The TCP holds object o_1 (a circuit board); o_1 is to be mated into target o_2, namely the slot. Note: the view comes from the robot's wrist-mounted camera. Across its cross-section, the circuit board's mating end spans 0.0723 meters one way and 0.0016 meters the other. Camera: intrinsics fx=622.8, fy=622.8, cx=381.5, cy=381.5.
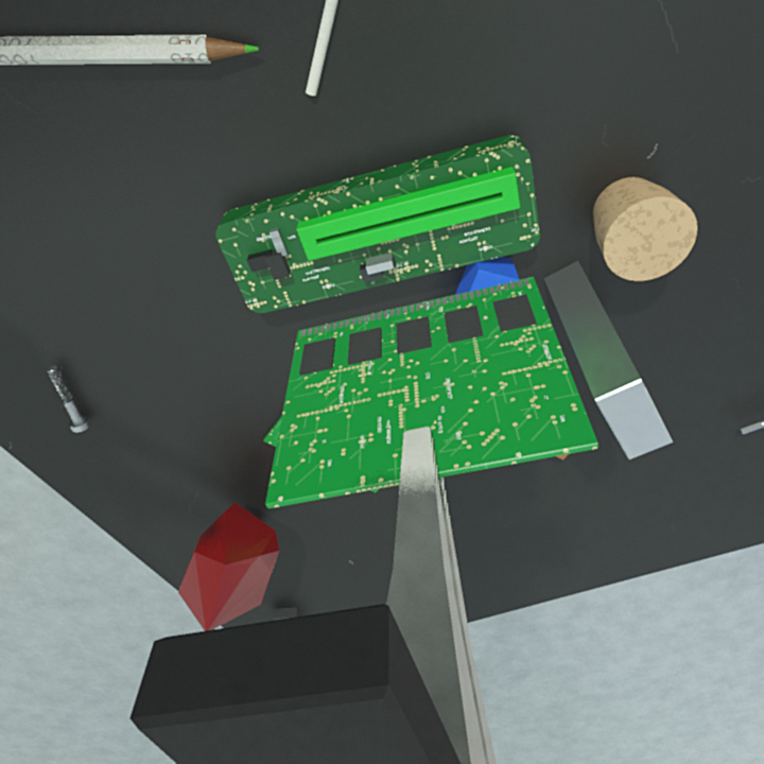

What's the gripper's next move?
It's lined up and straight, so push it straight in.
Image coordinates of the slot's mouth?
(407, 219)
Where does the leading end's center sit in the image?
(412, 306)
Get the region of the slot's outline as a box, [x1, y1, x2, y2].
[317, 192, 500, 244]
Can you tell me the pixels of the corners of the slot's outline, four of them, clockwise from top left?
(317, 239), (499, 192), (500, 198), (319, 244)
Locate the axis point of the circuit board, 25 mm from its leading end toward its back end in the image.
(416, 355)
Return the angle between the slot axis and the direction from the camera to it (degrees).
23
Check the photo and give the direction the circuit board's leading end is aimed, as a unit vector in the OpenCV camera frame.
[0.00, -0.62, 0.78]
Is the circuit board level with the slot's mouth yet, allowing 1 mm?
No
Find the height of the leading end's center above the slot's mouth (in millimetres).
63.7
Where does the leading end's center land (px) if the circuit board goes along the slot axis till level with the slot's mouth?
(406, 219)
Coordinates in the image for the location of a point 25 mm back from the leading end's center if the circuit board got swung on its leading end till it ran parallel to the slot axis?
(416, 354)
